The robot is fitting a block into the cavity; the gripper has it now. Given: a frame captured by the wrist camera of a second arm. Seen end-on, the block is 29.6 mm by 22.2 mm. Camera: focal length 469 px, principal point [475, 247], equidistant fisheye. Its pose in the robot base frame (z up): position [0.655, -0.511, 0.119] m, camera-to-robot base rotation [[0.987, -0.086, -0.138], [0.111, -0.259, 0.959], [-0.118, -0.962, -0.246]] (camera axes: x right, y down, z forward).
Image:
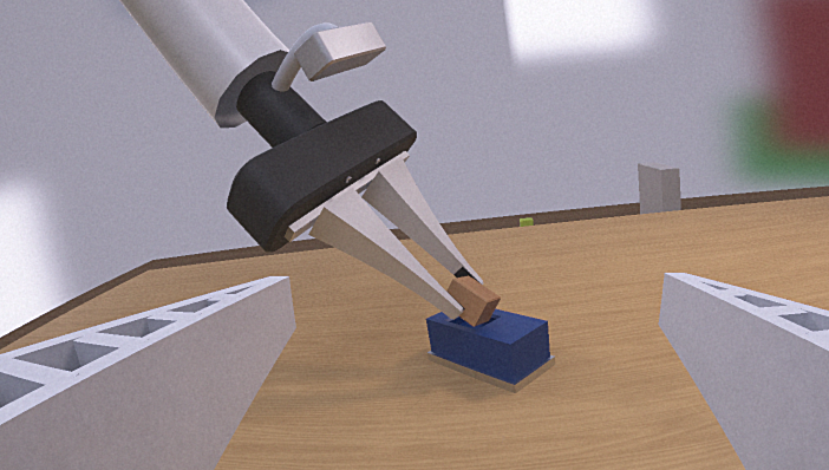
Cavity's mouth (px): [472, 318]
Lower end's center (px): [464, 312]
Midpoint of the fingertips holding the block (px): [469, 301]
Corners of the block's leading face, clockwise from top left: [442, 303], [456, 300], [486, 321], [473, 326]
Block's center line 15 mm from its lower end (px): [474, 294]
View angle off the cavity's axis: 67°
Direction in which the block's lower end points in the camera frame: [-0.43, 0.86, 0.26]
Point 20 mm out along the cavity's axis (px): [469, 293]
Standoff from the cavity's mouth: 11.0 mm
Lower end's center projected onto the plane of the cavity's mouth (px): [466, 327]
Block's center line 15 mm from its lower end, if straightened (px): [462, 292]
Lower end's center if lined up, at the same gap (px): [470, 304]

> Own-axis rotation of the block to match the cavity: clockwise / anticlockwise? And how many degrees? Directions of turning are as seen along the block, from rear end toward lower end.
14° clockwise

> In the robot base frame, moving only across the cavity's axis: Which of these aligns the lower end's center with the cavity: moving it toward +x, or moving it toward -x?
+x

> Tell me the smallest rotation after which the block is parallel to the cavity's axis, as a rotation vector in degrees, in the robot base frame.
[2, -33, 0]

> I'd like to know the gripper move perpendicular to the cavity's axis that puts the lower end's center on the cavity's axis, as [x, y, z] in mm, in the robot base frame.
[2.4, 15.0, 0.0]

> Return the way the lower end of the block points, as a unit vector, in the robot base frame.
[-0.54, -0.03, -0.84]

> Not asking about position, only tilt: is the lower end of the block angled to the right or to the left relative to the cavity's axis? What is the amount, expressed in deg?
32° left

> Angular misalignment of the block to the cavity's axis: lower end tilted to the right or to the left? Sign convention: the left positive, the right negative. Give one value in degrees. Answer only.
32

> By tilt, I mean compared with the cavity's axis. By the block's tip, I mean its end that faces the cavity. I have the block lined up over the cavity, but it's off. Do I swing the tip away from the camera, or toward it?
Toward the camera.

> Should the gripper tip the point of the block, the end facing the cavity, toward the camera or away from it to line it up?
Toward the camera

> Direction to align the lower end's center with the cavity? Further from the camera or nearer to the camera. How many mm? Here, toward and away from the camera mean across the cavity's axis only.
Unclear from this view: somewhere between 8.0 mm further and 18.0 mm further. A closer look or another angle would help.
